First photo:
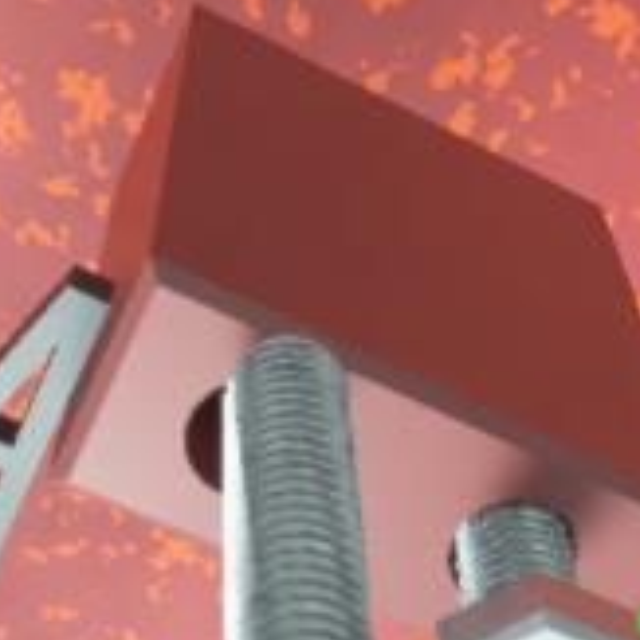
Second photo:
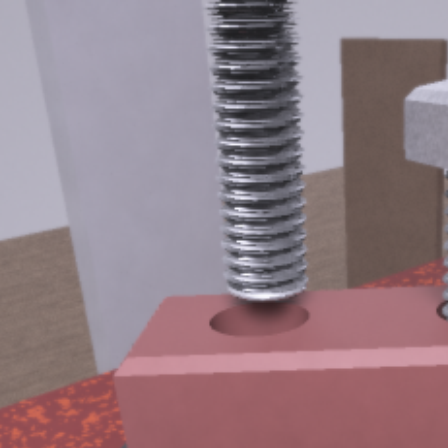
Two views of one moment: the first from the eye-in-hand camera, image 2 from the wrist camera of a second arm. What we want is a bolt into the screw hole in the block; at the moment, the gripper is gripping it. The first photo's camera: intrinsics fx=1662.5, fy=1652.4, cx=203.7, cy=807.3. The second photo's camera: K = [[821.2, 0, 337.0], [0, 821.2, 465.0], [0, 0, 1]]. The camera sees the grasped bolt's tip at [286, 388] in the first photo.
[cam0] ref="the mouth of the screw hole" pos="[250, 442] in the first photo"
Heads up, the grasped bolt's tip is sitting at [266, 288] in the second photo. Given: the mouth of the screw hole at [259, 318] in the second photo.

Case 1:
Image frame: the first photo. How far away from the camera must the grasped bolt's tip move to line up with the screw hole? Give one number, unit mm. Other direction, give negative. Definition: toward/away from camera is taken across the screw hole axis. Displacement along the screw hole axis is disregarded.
6.8
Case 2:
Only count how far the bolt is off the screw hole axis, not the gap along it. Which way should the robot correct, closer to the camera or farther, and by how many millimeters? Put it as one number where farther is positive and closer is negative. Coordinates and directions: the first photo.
+6.8 mm
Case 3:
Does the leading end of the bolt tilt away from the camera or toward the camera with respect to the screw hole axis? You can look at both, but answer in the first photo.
toward
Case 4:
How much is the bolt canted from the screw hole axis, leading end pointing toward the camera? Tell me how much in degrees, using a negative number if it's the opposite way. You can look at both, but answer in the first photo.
2
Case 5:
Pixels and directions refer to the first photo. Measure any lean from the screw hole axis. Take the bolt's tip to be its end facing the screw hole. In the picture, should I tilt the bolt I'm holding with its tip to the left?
No
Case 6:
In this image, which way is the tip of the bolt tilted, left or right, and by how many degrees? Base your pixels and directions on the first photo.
Left, 2 degrees
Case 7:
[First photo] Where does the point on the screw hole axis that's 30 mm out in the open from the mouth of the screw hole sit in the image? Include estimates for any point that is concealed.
[243, 605]
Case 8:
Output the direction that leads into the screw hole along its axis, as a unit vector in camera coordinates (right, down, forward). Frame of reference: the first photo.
[0.04, -0.65, 0.76]
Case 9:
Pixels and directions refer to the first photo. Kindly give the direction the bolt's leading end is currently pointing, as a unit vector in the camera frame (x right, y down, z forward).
[0.01, -0.68, 0.73]
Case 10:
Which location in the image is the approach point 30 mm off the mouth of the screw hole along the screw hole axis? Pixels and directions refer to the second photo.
[234, 73]
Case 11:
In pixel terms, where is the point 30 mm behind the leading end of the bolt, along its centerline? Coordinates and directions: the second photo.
[254, 53]
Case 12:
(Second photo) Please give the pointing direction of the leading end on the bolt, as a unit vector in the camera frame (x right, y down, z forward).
[0.00, 0.85, 0.52]
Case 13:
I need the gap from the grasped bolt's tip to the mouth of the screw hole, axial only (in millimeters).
1.7 mm
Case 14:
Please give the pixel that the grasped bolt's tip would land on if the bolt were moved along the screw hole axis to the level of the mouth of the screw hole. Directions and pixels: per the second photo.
[267, 300]
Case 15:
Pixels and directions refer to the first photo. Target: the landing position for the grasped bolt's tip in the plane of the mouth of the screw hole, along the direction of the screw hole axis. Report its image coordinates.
[287, 380]
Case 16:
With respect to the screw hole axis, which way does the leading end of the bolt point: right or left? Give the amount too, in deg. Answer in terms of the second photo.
left, 2°
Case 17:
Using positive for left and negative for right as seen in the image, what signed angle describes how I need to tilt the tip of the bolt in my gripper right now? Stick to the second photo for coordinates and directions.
-2°
